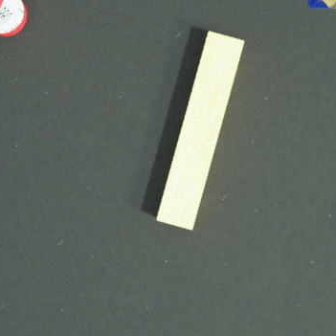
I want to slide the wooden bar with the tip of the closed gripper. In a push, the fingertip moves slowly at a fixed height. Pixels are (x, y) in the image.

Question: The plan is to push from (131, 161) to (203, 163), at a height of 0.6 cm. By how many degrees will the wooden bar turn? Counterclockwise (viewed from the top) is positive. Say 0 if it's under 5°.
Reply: 25
